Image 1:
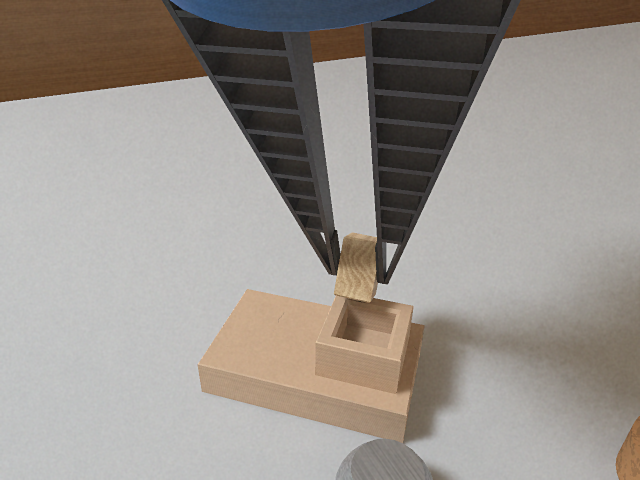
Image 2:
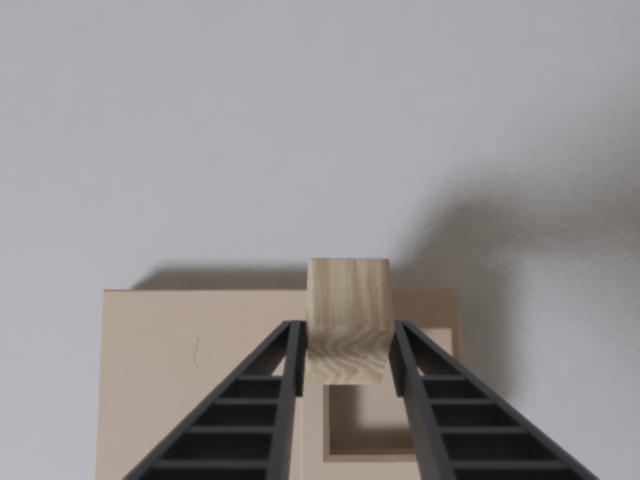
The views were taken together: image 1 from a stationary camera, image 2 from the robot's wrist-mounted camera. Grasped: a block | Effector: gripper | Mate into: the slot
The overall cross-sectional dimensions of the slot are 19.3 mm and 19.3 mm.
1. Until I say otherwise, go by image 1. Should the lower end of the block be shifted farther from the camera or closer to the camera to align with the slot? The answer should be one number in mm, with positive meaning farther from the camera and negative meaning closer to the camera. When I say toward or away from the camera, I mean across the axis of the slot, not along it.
-11.6
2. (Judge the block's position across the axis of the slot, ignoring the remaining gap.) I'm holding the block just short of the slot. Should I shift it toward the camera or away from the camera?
I should shift it toward the camera.
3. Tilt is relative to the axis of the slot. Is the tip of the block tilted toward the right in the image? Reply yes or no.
no
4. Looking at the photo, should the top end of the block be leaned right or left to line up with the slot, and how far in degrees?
Left, 6°
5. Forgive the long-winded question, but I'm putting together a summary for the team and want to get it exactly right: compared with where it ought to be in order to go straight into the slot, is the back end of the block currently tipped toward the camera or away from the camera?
Away
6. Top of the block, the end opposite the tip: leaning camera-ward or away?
Away
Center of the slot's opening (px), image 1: x=366, y=322
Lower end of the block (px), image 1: x=355, y=295
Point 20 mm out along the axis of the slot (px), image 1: x=370, y=280
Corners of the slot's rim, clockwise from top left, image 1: x=348, y=301, x=396, y=311, x=387, y=345, x=335, y=334
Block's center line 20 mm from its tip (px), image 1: x=364, y=245
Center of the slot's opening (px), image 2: x=377, y=405
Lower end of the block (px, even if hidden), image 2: x=341, y=352
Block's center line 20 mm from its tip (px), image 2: x=349, y=300
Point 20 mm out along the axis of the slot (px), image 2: x=388, y=412
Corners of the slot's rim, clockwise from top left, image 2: x=329, y=356, x=424, y=356, x=427, y=455, x=329, y=455
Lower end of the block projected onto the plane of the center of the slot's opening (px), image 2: x=341, y=352
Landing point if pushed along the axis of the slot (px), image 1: x=354, y=301
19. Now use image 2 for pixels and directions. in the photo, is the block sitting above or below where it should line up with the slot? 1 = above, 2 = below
1
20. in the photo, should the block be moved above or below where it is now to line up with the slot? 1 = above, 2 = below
2
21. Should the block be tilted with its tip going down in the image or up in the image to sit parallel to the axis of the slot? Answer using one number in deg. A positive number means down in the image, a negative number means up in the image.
-26
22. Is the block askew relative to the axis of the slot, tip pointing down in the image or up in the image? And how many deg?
Down, 26 degrees
